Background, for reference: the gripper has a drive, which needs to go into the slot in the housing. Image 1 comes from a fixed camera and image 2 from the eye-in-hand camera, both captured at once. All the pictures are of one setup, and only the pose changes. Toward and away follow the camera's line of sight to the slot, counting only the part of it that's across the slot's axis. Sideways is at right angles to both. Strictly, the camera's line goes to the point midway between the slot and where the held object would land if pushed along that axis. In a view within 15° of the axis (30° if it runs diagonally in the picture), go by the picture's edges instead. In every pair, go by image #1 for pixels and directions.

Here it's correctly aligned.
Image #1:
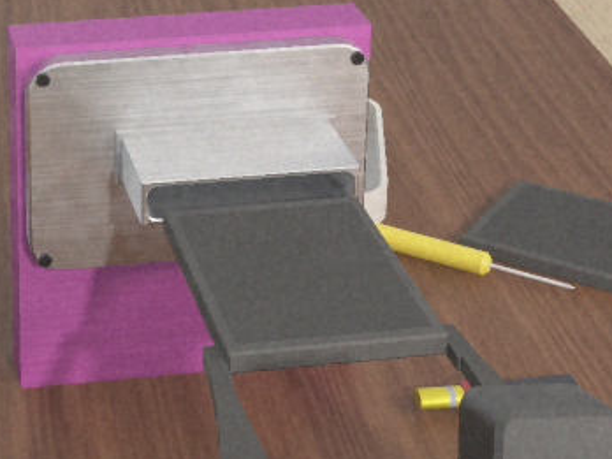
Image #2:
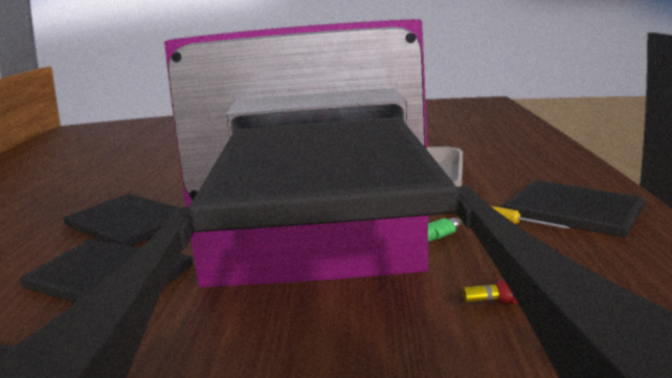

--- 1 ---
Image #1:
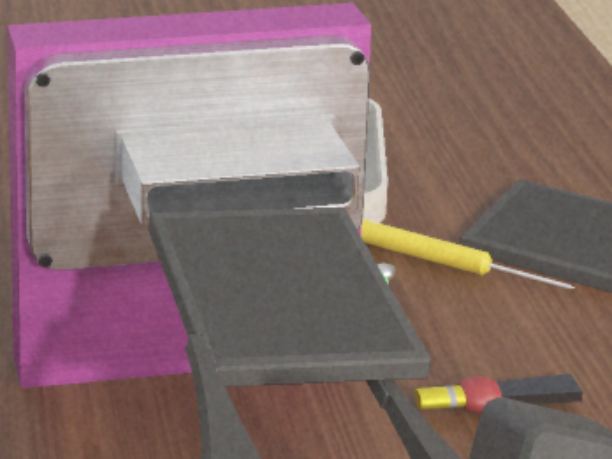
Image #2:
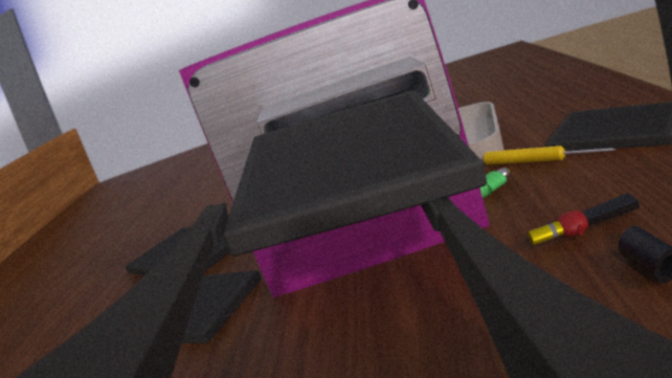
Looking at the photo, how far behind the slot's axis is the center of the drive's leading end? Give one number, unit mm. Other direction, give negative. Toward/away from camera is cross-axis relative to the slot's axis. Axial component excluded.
-3

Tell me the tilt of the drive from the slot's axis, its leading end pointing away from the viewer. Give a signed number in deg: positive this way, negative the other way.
-2
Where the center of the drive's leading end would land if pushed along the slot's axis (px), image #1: (235, 196)

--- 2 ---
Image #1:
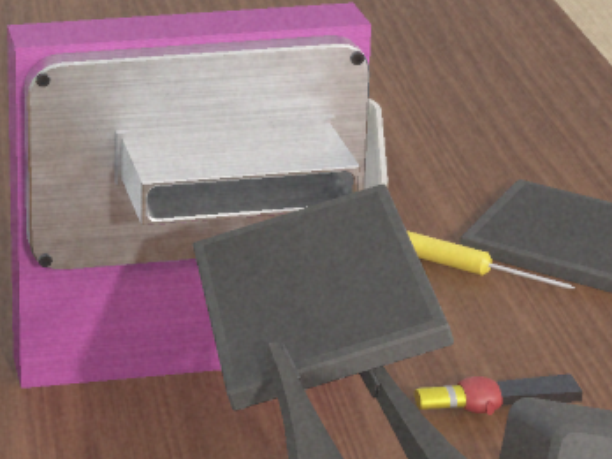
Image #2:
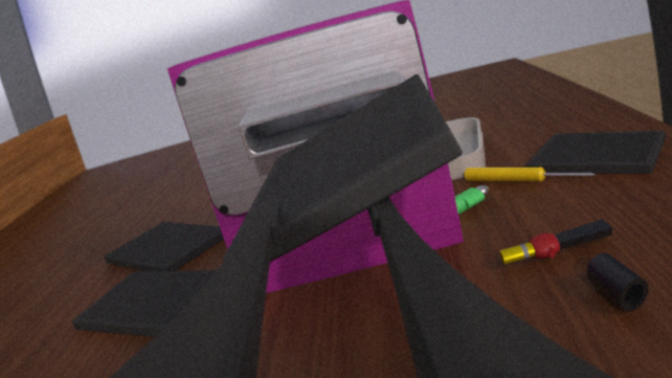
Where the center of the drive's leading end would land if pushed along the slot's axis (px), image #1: (275, 194)

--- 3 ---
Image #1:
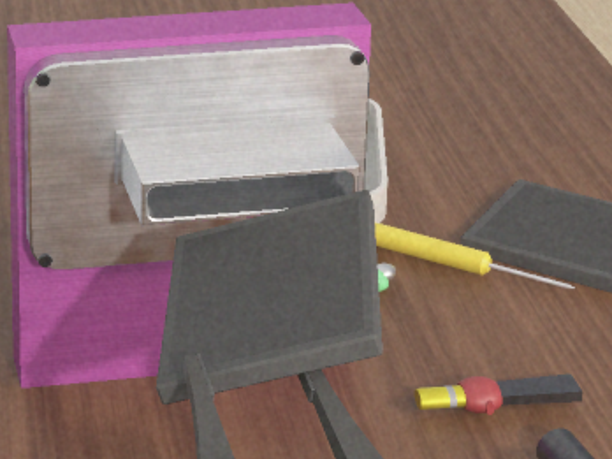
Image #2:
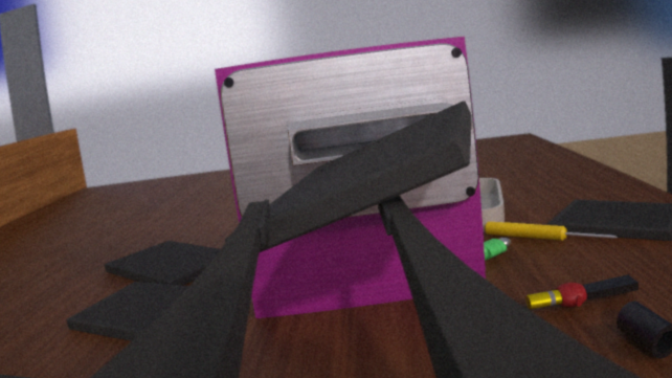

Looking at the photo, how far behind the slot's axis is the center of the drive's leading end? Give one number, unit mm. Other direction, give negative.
3
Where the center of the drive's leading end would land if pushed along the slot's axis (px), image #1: (261, 198)

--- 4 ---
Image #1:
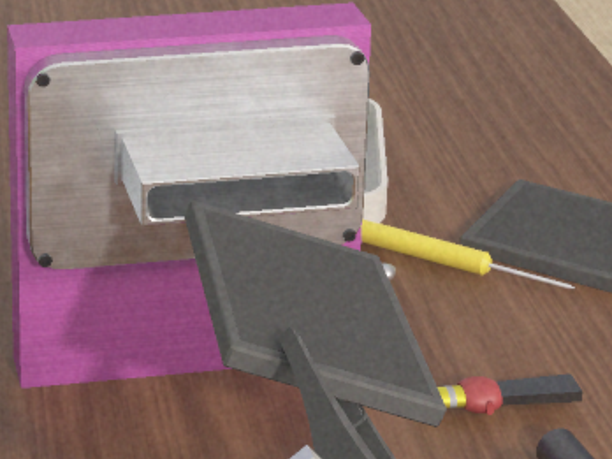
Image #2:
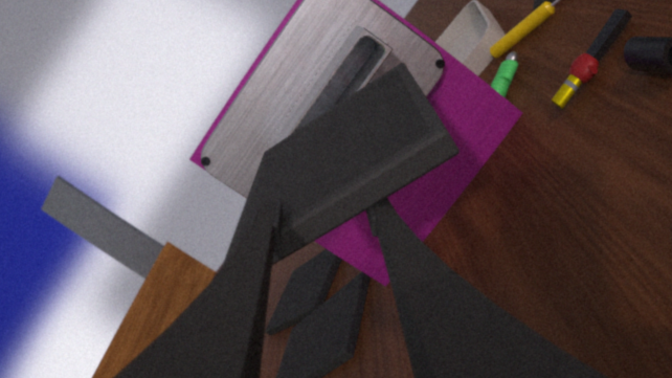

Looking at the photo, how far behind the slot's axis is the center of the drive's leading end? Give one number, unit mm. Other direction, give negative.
1
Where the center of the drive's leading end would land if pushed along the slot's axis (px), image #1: (259, 195)
